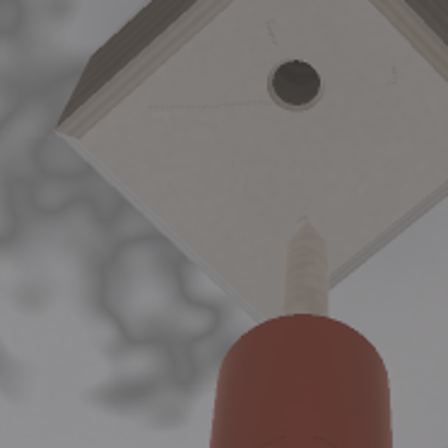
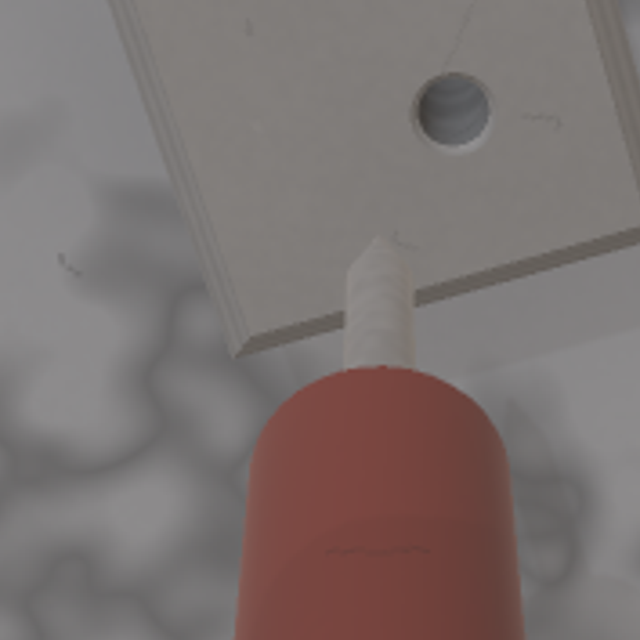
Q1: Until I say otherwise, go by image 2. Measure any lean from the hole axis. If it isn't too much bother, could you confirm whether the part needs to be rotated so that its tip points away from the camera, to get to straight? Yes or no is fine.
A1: Yes
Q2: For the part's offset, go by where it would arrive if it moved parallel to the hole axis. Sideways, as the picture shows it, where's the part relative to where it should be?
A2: Too far left
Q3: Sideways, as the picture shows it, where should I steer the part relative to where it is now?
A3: Further right
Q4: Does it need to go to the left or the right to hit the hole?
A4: right
